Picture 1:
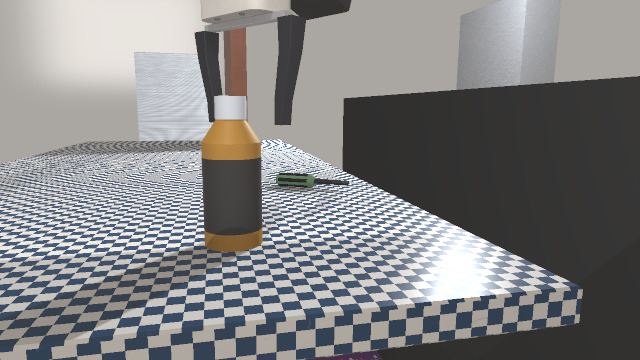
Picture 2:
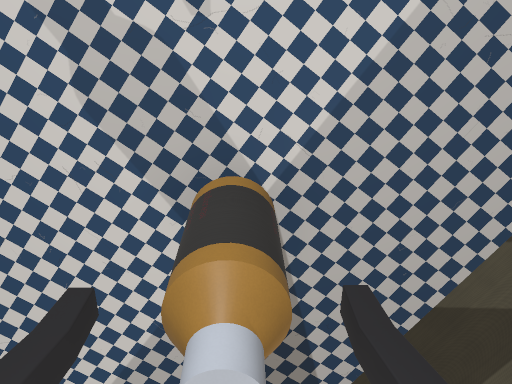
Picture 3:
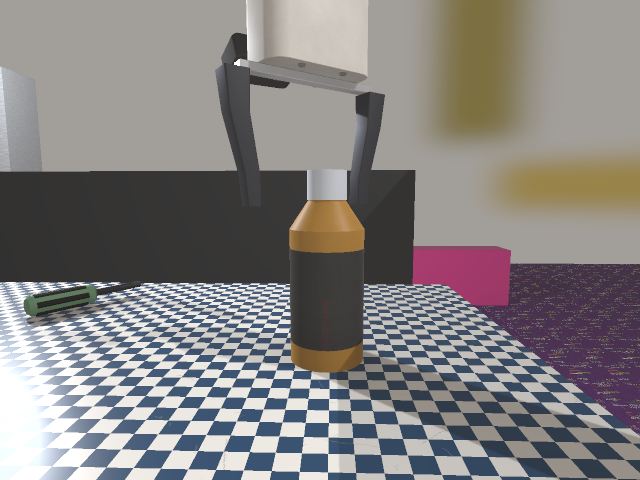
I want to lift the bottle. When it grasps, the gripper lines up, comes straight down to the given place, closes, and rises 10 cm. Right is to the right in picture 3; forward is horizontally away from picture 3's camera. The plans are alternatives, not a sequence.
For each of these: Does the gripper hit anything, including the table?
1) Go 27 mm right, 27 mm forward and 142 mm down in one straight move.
Yes
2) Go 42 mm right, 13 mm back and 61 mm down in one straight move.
Yes
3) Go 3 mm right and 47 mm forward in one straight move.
No
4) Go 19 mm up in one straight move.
No
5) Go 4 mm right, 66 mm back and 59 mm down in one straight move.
Yes
